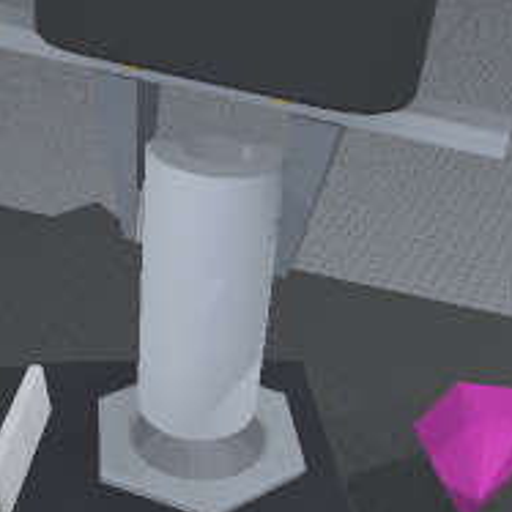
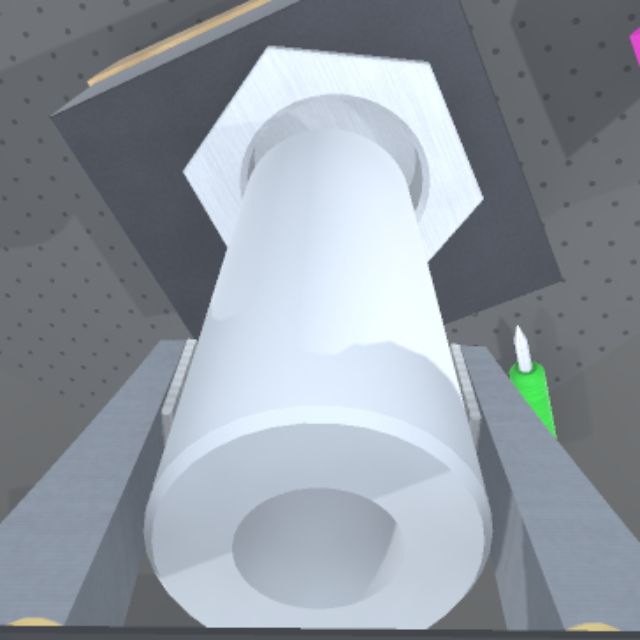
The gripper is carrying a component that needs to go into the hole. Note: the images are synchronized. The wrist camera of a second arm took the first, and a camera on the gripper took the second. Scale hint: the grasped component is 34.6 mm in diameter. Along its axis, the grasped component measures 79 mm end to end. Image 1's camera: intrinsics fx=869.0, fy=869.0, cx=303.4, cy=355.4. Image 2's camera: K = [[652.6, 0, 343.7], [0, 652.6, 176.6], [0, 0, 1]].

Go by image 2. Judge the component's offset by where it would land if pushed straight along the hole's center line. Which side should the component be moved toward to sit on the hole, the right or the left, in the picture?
right
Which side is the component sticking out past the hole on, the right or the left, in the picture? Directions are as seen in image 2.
left
